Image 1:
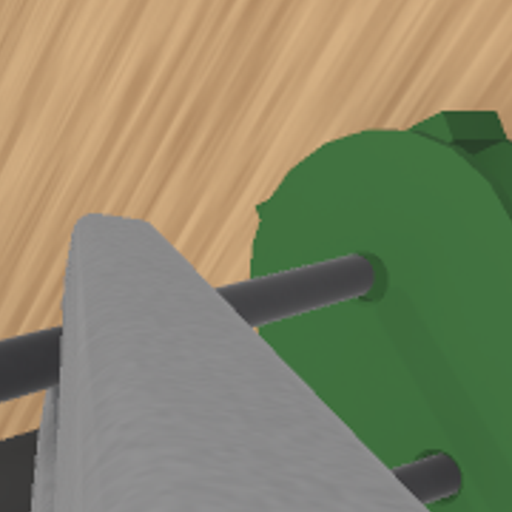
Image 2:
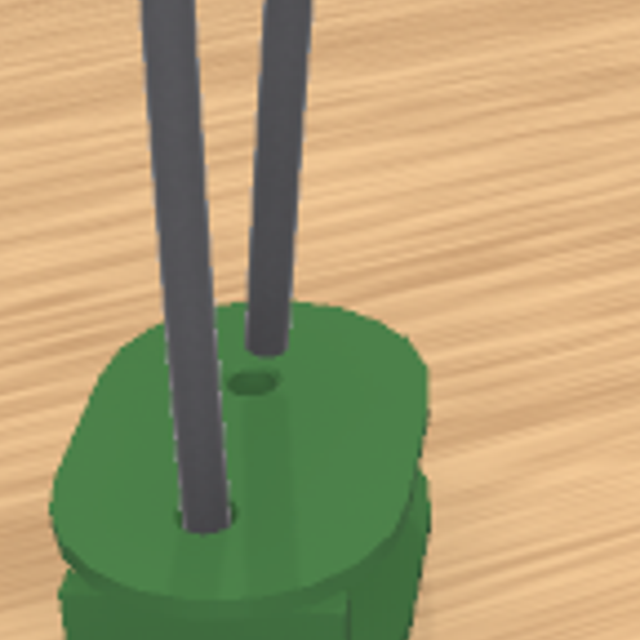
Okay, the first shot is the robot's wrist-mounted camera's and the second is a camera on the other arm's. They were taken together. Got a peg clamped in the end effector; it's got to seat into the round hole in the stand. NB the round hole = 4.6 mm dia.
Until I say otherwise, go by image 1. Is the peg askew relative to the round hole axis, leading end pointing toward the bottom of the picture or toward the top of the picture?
Up

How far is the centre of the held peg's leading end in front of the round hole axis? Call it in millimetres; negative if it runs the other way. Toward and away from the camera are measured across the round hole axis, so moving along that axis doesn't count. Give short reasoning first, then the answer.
Image 1: leading end at (356, 275), round hole at (363, 279)
Image 2: leading end at (266, 346), round hole at (251, 379)
Let g be the gap along the axis, d the offset away from image 1's camera, and s the offset downward in image 1
s ≈ -0.5 mm
In image 1 it looks 0.7 mm out along the axis: 0.53 g + 0.85 d = 0.7
In image 2 it looks 2.9 mm out along the axis: 0.84 g + 0.24 d - 0.49 s = 2.9
Solving: g = 3.6 mm, d = -1.4 mm
Answer: 1.4

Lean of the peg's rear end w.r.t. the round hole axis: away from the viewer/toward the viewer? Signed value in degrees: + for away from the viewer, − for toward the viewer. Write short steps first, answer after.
If it were straight, the peg would be seen about 32° from end-on
It's seen about 25° from end-on
Its rear end leans 32 - 25 = 7° toward the viewer, so its leading end points away from the viewer
Answer: -7
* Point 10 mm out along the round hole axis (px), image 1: (306, 287)
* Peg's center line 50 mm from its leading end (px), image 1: (51, 357)
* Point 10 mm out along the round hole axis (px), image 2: (245, 284)
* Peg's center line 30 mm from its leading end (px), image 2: (284, 57)
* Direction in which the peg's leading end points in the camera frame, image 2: [-0.11, 0.77, 0.63]
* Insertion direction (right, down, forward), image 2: [-0.01, 0.83, 0.56]
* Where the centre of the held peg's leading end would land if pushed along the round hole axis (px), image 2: (268, 379)
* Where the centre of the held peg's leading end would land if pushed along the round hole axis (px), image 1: (375, 272)
